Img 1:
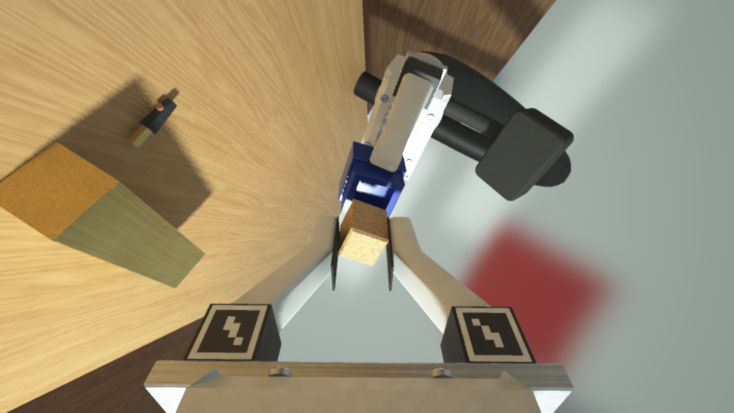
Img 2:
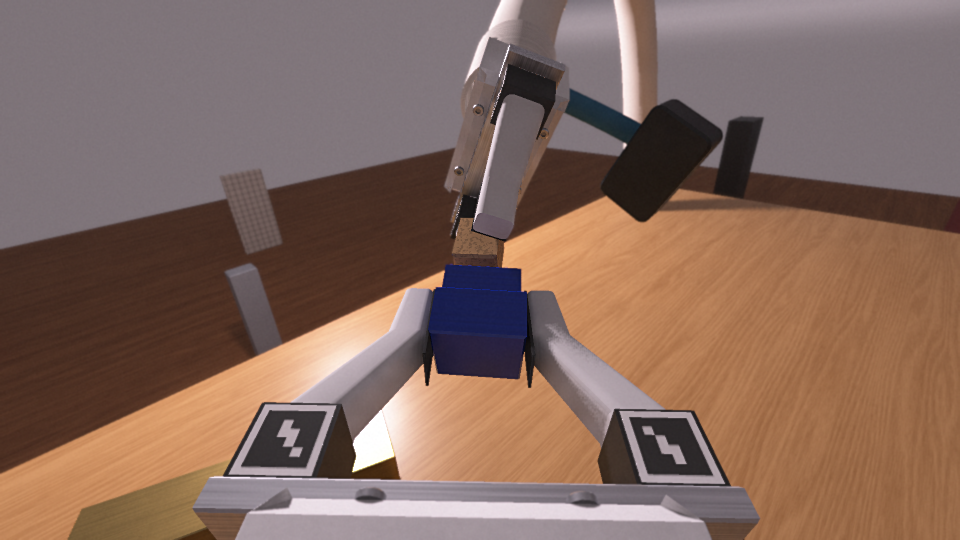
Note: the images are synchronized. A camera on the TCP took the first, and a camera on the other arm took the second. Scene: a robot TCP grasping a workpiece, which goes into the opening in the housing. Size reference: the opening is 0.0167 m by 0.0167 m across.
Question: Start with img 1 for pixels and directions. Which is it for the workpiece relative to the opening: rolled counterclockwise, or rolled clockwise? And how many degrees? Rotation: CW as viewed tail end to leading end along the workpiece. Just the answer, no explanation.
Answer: Clockwise, 5 degrees

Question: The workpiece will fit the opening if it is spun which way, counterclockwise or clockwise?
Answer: counterclockwise

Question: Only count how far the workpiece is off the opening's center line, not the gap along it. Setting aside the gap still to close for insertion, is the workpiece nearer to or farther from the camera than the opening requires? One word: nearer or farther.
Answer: farther

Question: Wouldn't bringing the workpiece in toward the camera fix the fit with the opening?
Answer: Yes

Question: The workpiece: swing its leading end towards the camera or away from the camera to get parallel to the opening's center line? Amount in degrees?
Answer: Towards, 4 degrees

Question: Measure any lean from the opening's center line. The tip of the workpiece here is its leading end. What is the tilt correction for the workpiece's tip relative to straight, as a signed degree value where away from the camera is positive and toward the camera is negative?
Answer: -4°

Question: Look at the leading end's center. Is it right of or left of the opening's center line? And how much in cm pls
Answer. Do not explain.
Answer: Left, 0.42 cm

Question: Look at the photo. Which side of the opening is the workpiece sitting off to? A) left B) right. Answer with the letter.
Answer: A

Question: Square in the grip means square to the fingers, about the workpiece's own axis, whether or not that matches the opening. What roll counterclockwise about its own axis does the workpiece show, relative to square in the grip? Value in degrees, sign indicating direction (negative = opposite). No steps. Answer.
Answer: -22
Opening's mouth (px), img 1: x=372, y=199
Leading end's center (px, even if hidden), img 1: x=363, y=216
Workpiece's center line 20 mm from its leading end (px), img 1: x=362, y=248
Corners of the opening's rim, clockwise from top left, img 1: x=360, y=180, x=395, y=189, x=382, y=216, x=349, y=208
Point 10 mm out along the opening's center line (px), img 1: x=372, y=213
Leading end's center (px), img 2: x=476, y=271
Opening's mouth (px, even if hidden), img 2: x=483, y=288
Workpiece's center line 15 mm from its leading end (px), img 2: x=481, y=241
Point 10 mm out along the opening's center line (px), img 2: x=485, y=265
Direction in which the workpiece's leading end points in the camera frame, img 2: [-0.13, 0.74, -0.66]
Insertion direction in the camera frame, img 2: [-0.08, 0.77, -0.63]
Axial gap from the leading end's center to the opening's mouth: 0.97 cm
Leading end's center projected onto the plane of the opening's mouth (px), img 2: x=473, y=293
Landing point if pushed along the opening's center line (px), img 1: x=362, y=202

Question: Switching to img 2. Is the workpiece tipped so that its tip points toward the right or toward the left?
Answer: Its tip points toward the left.

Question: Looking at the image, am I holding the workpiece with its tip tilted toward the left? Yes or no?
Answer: Yes
